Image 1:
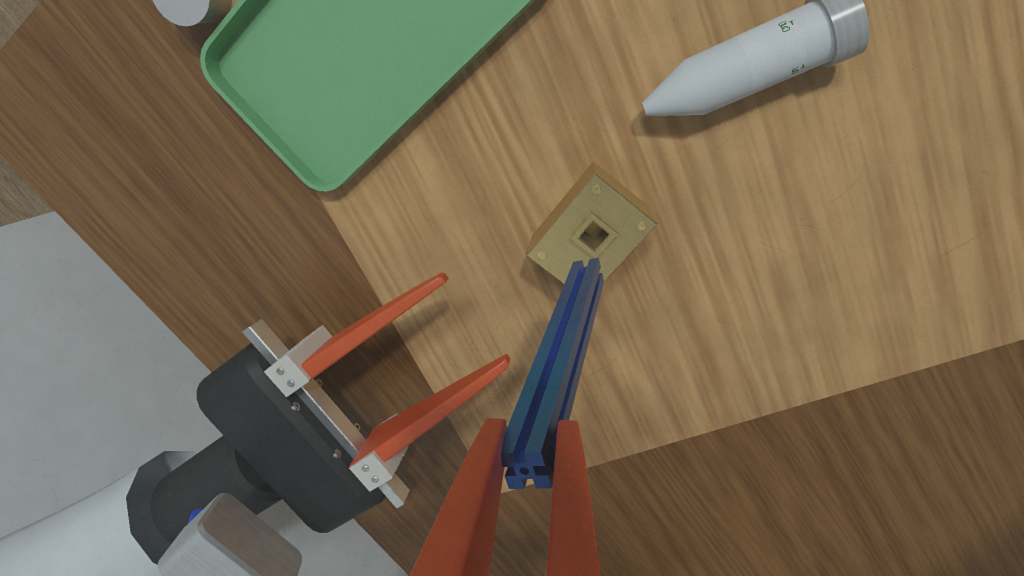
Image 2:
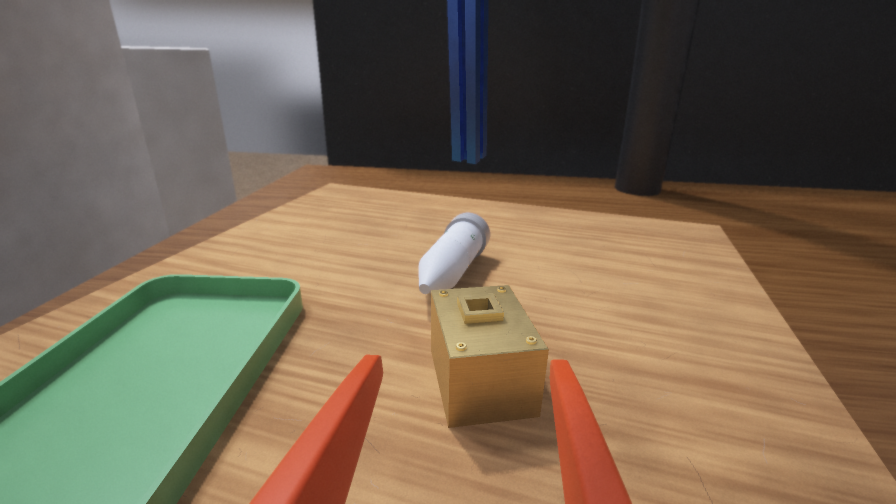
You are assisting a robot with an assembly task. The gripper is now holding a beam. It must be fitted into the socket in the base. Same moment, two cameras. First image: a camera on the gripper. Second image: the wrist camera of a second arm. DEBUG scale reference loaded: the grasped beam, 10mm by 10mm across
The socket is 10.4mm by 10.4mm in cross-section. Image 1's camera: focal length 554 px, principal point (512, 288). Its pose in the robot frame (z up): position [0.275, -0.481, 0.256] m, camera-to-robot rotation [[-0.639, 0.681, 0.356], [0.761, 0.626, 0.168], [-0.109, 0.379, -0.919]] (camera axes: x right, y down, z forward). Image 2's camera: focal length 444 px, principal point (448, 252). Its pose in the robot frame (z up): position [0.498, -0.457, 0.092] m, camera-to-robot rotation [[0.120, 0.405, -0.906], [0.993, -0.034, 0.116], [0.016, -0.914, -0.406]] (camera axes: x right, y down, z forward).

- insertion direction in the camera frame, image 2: [-0.02, 0.91, 0.41]
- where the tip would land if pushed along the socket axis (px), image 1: (586, 225)
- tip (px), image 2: (469, 157)
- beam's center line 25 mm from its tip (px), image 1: (579, 300)
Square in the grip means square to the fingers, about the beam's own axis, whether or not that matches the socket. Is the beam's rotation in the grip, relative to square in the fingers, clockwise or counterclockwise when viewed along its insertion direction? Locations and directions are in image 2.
Counterclockwise
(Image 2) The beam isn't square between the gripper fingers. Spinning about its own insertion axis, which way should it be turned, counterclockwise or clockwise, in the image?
clockwise
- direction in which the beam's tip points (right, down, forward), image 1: [0.25, -0.43, 0.87]
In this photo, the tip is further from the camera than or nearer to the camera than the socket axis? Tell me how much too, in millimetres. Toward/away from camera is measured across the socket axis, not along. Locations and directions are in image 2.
0 mm
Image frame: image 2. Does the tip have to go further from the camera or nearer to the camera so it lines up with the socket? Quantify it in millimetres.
0 mm
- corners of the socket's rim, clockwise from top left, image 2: (466, 298), (488, 296), (494, 308), (471, 310)
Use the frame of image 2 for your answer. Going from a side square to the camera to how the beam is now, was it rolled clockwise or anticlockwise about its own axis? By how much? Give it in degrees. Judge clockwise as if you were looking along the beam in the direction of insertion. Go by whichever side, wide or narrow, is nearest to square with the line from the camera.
26° clockwise
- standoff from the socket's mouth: 65 mm
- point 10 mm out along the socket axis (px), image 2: (481, 283)
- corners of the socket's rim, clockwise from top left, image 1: (593, 221), (609, 234), (595, 250), (579, 237)
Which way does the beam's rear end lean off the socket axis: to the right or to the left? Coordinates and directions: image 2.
left
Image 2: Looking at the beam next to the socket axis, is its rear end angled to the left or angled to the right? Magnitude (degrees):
2° left
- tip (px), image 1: (588, 271)
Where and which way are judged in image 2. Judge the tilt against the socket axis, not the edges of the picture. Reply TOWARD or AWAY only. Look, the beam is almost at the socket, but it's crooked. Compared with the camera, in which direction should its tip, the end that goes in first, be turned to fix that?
TOWARD
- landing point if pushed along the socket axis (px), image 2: (464, 302)
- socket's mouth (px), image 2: (480, 303)
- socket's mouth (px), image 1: (594, 236)
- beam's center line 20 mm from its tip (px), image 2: (469, 105)
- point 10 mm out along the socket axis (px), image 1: (594, 242)
